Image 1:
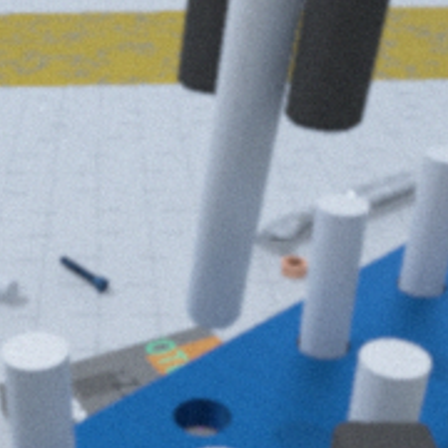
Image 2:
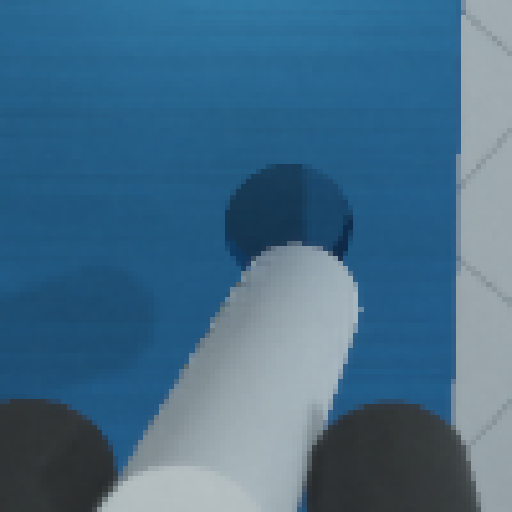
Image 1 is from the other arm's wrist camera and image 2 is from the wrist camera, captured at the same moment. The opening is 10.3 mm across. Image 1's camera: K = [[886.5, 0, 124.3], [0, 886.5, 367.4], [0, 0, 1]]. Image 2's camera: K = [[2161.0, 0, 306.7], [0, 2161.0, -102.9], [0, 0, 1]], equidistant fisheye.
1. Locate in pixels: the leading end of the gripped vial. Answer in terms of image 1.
x=212, y=313

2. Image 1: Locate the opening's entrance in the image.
x=202, y=416

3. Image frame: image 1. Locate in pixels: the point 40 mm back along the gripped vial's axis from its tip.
x=254, y=72

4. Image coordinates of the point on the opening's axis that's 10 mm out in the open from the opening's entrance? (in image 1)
x=204, y=368

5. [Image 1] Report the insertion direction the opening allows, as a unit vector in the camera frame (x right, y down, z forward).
[0.01, 0.82, 0.58]

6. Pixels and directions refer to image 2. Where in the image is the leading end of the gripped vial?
x=298, y=302

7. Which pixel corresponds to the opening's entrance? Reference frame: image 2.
x=288, y=226

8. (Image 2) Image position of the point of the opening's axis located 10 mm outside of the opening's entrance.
x=292, y=254

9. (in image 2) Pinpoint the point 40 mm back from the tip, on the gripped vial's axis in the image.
x=219, y=473

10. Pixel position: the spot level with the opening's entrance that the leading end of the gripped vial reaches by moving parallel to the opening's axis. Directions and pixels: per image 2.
x=288, y=240

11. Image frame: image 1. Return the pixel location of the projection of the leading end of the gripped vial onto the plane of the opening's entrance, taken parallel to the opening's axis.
x=206, y=413

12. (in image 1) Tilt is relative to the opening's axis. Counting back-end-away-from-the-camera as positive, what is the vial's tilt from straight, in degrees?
-6 degrees

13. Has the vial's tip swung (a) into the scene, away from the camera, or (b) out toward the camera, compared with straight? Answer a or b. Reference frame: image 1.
a

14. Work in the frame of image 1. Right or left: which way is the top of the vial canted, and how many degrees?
Right, 5 degrees

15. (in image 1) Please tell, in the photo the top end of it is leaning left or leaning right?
right
